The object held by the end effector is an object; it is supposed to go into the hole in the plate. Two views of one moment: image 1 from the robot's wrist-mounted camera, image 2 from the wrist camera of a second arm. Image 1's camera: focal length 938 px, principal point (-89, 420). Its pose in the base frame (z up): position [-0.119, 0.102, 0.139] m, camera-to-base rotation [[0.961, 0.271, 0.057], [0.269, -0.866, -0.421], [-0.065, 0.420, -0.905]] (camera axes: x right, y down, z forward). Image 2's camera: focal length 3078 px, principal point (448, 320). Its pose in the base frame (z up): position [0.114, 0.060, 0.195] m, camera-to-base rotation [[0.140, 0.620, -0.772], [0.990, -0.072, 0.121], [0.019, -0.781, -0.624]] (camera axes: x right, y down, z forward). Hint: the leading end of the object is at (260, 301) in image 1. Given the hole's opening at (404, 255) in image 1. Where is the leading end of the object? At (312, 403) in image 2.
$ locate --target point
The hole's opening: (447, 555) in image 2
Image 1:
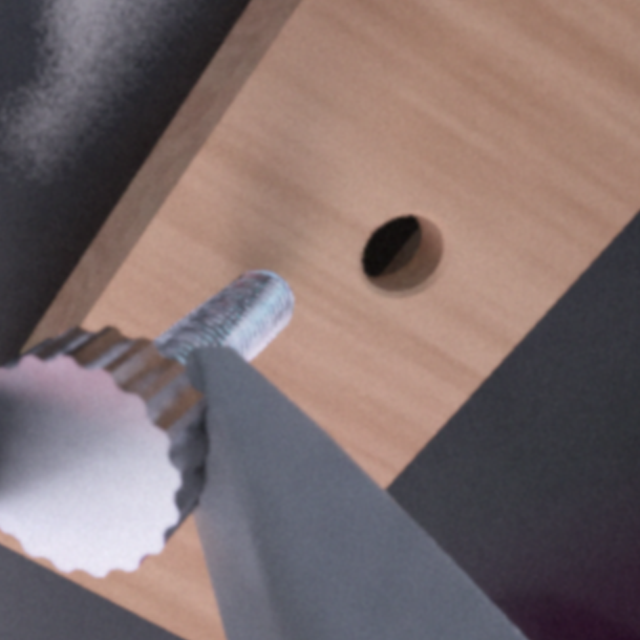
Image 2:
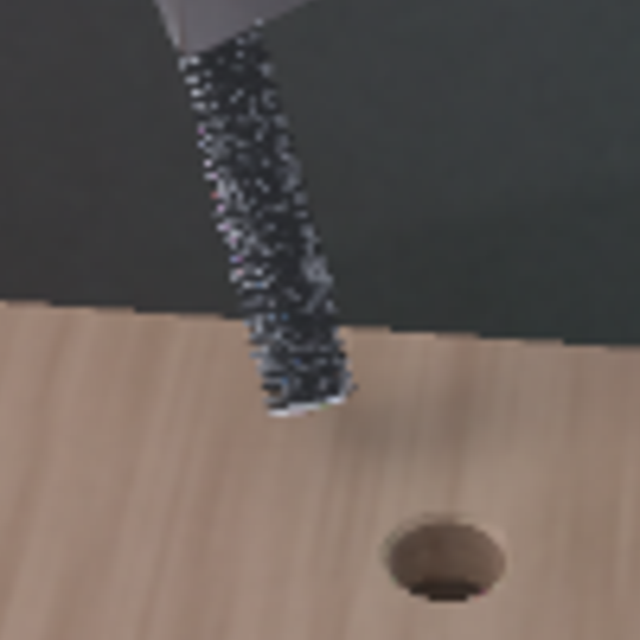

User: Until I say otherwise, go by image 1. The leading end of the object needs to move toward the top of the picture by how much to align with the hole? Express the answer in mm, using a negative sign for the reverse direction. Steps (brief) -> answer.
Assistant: Tip at (260, 301), hole at (404, 255)
Gap along the axis ≈ 4.0 mm
Pushed straight in, it lands at (251, 291)
Its miss has a component of 39.4 px toward the bottom of the picture
Scale that way ≈ 8.35 px/mm
Offset = 39.4 / 8.35 = 4.7 mm
Final answer: 4.7

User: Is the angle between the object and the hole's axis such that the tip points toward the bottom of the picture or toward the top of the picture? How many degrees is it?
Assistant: up, 2°

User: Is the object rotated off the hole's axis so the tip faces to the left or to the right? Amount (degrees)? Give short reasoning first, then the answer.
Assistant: Tip at (260, 301)
30 mm back along its center line: (155, 391)
If it were straight, that would be at (354, 406)
The difference has a component of 182.6 px to the left
At about 11.28 px/mm, that's 182.6 / 11.28 = 16.2 mm
Its back end leans asin(16.2 / 30) = 33° that way, so its tip points to the right
Final answer: right, 33°
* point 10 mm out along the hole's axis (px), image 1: (443, 279)
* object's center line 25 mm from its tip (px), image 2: (238, 106)
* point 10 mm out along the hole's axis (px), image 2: (449, 460)
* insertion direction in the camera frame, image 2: [-0.02, 0.78, 0.62]
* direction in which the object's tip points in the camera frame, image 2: [0.23, 0.96, 0.15]
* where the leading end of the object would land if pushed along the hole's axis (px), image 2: (312, 441)

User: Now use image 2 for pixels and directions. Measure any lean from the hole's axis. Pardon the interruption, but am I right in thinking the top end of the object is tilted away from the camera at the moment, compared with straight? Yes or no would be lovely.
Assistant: Yes

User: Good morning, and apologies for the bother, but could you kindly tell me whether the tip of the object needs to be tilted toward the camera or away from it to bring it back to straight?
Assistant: Away
